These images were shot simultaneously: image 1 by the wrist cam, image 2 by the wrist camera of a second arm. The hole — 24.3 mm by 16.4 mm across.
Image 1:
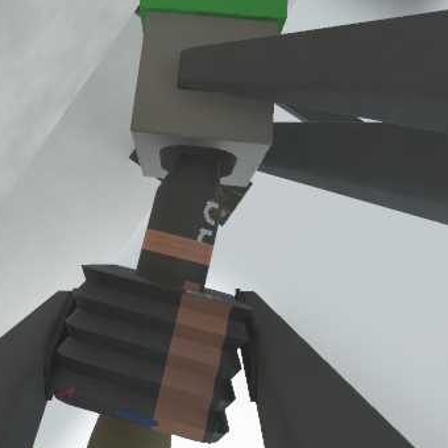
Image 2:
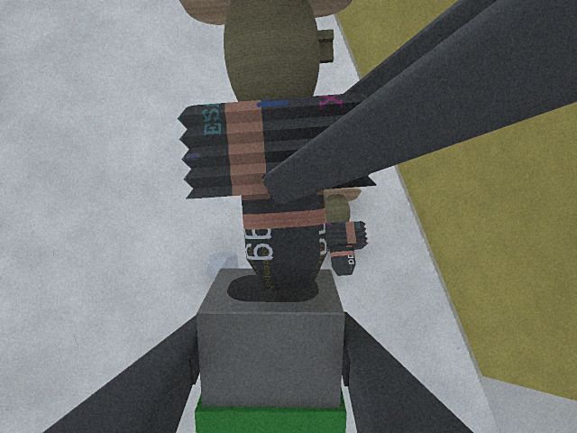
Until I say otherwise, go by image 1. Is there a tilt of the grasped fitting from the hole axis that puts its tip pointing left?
No

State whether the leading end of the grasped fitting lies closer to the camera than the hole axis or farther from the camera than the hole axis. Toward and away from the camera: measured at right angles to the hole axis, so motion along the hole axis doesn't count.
Closer

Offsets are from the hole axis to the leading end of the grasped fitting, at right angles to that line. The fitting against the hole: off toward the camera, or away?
toward the camera

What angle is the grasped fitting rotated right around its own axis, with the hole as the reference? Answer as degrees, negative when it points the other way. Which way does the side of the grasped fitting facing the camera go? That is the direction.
0

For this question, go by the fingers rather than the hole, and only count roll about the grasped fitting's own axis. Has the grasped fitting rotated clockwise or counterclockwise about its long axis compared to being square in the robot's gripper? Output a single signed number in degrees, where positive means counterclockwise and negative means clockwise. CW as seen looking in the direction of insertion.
1

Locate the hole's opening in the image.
x=197, y=163

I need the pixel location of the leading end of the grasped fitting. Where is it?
x=198, y=162

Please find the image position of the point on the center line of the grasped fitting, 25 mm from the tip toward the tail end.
x=169, y=281

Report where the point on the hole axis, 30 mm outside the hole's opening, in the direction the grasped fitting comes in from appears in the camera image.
x=183, y=306

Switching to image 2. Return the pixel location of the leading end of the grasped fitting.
x=289, y=284

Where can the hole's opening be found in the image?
x=273, y=287

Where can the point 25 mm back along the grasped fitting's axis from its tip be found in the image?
x=282, y=191

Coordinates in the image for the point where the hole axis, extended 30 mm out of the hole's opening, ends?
x=273, y=176

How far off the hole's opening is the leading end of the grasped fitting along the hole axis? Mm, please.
1 mm

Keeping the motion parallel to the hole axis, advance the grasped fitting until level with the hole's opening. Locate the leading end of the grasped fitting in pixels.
x=289, y=287

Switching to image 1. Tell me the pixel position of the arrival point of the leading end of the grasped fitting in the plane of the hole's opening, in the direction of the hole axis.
x=199, y=157

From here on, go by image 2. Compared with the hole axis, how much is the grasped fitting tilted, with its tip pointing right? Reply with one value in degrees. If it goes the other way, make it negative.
4

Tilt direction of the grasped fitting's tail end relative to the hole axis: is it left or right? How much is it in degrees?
4° left
